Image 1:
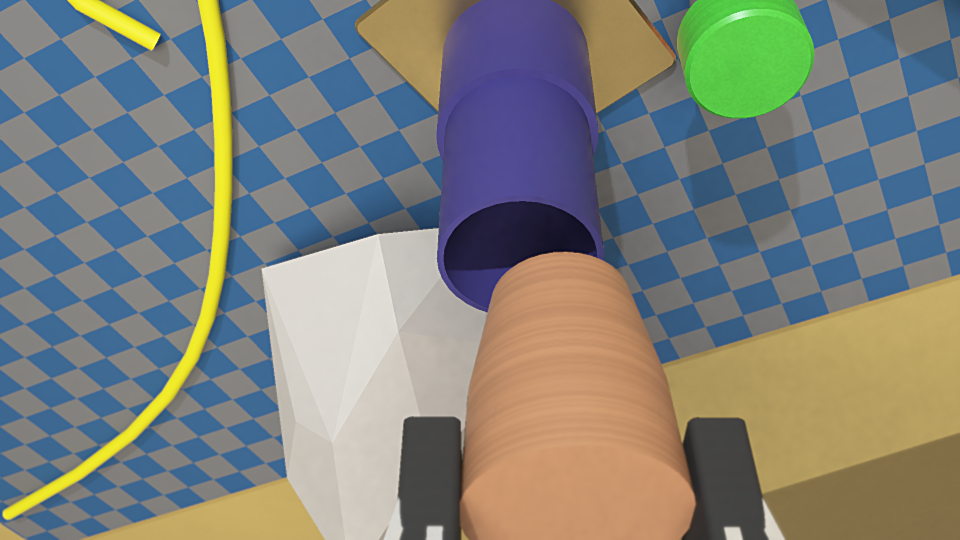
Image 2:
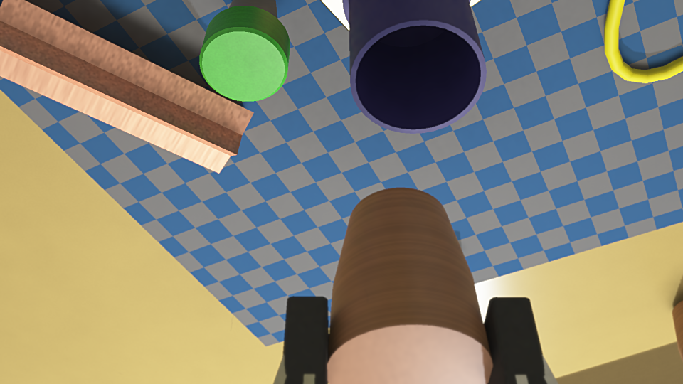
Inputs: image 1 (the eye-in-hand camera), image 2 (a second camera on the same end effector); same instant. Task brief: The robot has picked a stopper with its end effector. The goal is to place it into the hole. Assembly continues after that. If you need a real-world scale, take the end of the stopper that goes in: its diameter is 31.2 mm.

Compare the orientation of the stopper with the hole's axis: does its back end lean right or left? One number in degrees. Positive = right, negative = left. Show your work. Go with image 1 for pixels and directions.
Leading end at (560, 302)
30 mm back along its center line: (571, 448)
If it were straight, that would be at (569, 448)
The difference has a component of 1.3 px right
At about 6.75 px/mm, that's 1.3 / 6.75 = 0.2 mm
Its back end leans asin(0.2 / 30) = 0° that way
Answer: 0
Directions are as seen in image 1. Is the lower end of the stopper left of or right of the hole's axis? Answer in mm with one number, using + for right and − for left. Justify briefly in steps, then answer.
Leading end at (560, 302), hole at (520, 260)
Gap along the axis ≈ 31.3 mm
Pushed straight in, it lands at (552, 186)
Its miss has a component of 35.9 px right
Scale that way ≈ 4.98 px/mm
Offset = 35.9 / 4.98 = 7.2 mm
Answer: 7.2
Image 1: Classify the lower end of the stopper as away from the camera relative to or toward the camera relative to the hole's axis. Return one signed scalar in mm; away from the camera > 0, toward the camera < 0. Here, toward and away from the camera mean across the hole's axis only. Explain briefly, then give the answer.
Image 1: leading end at (560, 302), hole at (520, 260)
Image 2: leading end at (398, 222), hole at (417, 80)
Let g be the gap along the axis, d the offset away from image 1's camera, and s the offset to the right in image 1
s ≈ 7.2 mm
In image 1 it looks 7.5 mm out along the axis: 0.69 g + 0.73 d - 0.02 s = 7.5
In image 2 it looks 32.9 mm out along the axis: 0.58 g - 0.81 d - 0.09 s = 32.9
Solving: g = 31.2 mm, d = -19.1 mm
Answer: -19.1
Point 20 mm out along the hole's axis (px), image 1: (521, 331)
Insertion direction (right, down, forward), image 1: [0.01, -0.69, 0.72]
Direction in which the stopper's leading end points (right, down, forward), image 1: [0.01, -0.69, 0.72]
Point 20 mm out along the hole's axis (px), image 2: (424, 129)
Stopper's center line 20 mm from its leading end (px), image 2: (402, 288)
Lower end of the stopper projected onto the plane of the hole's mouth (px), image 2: (391, 140)
